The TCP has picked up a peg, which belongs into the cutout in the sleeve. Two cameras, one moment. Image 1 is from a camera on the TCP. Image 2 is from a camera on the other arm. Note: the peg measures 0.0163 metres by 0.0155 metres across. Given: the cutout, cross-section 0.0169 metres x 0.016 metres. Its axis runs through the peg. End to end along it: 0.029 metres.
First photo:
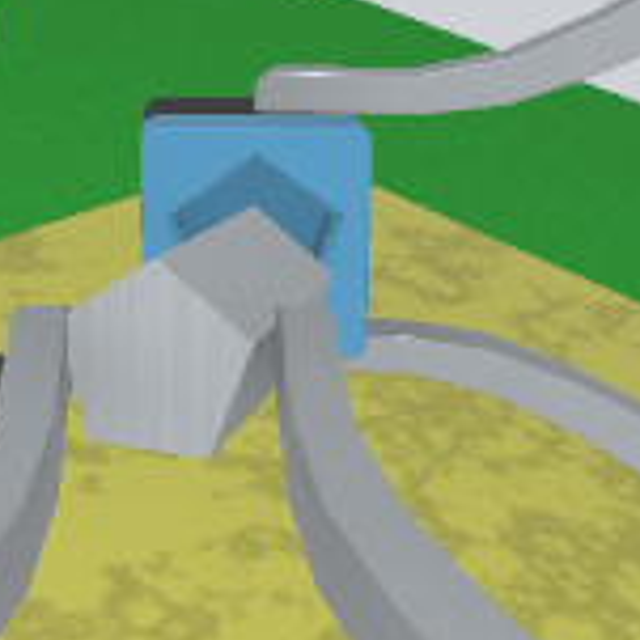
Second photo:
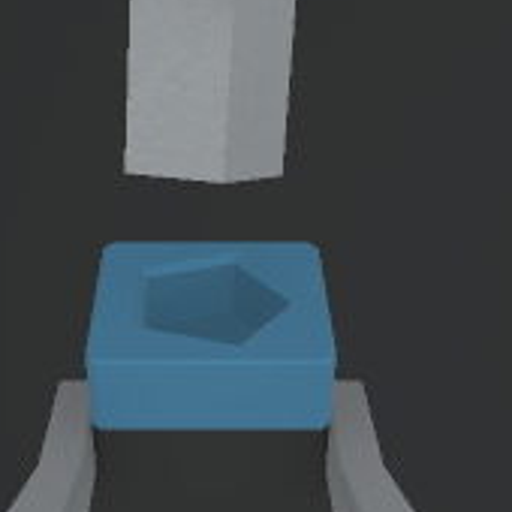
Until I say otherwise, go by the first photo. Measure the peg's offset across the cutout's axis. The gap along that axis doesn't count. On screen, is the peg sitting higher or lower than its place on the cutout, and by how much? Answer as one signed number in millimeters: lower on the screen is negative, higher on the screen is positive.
-1 mm
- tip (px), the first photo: (249, 292)
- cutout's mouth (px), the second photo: (210, 295)
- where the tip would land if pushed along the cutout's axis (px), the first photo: (242, 257)
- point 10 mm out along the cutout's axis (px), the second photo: (210, 213)
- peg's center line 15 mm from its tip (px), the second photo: (206, 15)
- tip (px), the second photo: (198, 170)
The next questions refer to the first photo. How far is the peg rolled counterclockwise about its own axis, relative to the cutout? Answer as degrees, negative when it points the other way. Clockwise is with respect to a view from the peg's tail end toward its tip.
-2
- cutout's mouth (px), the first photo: (255, 245)
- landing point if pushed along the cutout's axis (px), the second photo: (199, 289)
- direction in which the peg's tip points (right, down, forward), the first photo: [0.31, -0.17, 0.94]
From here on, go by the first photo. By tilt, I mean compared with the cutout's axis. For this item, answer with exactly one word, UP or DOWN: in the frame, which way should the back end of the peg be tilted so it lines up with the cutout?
DOWN
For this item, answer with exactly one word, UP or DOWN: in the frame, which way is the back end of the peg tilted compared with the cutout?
UP
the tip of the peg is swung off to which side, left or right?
right
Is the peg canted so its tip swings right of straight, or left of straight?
Right
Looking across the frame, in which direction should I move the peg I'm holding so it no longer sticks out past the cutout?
To the right.
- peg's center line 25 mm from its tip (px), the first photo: (166, 353)
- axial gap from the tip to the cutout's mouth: 14 mm
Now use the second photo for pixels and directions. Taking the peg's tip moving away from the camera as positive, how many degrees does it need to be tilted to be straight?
18°
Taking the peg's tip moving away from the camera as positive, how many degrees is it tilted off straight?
-18°
